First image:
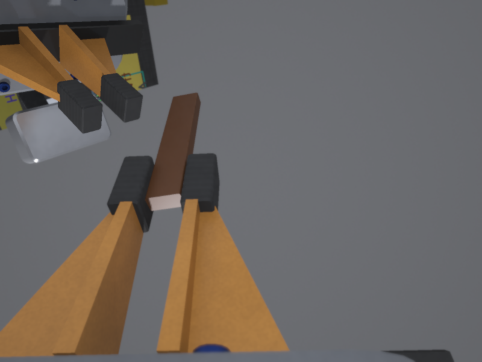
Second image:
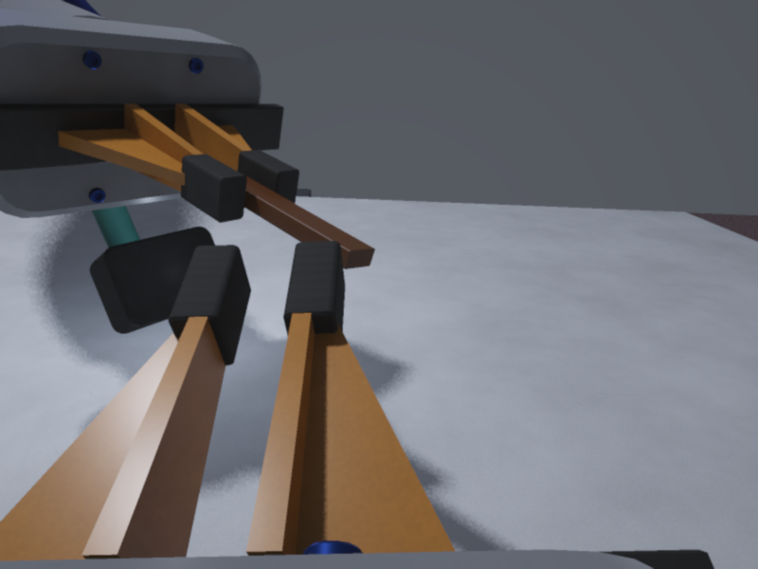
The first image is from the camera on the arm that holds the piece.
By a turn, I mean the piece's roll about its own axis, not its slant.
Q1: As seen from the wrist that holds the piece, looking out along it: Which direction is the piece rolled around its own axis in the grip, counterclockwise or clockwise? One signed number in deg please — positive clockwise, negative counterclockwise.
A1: -9
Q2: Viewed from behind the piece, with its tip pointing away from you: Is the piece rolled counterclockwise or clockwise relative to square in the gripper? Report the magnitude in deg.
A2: 9° counterclockwise
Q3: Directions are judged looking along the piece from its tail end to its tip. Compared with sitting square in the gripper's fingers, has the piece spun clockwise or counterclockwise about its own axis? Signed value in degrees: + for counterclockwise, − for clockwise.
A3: 9
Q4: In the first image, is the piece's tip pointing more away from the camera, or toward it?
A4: Away
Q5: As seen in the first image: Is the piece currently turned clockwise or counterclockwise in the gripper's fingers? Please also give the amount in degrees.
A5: 9° counterclockwise
